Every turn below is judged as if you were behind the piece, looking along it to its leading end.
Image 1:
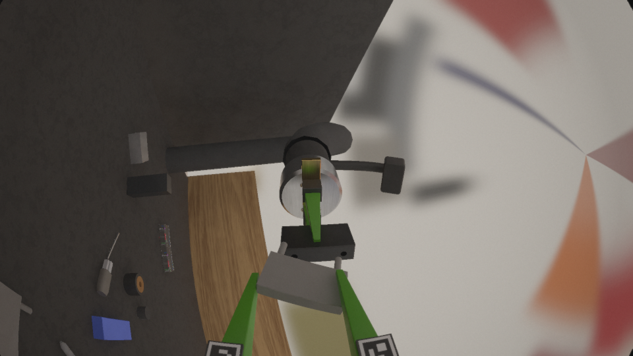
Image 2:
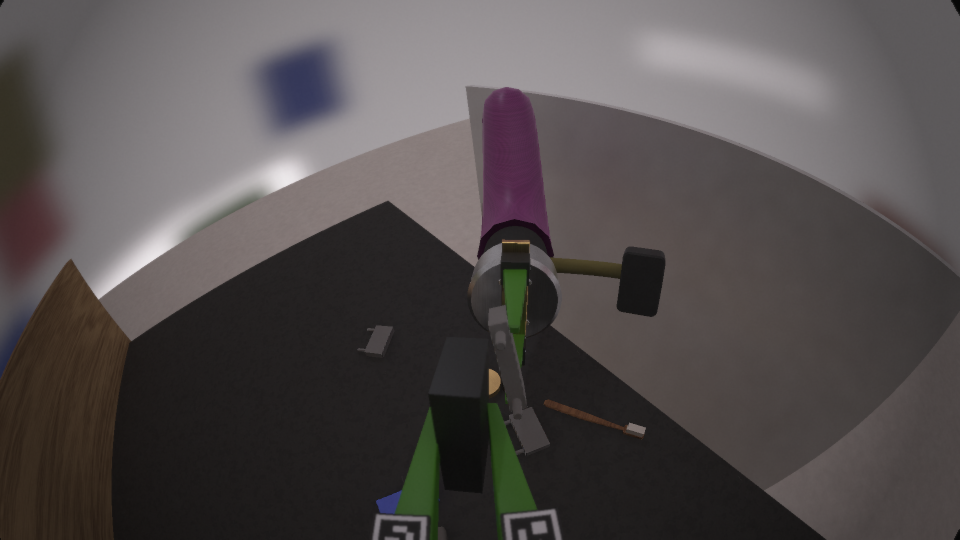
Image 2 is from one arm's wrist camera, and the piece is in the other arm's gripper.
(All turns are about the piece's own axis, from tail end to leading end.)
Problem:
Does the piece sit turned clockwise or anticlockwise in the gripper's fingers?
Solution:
clockwise
